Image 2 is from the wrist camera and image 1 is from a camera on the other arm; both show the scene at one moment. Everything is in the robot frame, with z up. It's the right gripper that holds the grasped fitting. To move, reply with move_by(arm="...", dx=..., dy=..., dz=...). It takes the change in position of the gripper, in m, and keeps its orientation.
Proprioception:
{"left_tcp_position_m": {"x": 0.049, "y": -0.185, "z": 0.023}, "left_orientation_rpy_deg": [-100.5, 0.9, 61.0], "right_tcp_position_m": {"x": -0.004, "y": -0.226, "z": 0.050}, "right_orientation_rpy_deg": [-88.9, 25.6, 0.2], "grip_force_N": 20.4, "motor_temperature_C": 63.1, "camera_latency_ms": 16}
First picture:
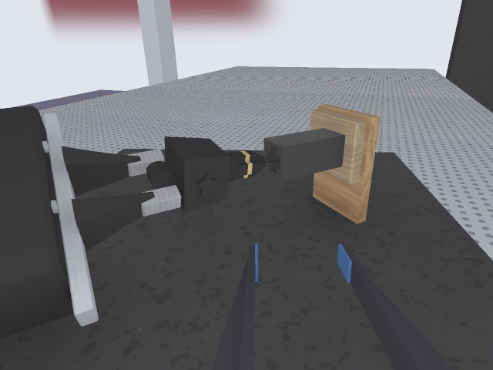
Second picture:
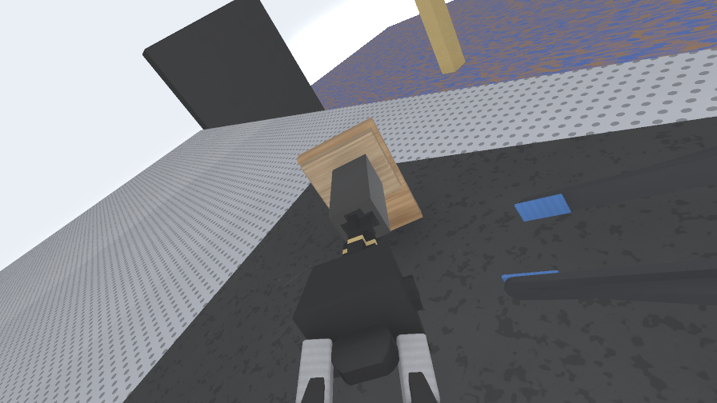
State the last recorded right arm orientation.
[-88.9, 25.6, 0.2]
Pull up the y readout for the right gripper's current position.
-0.226 m
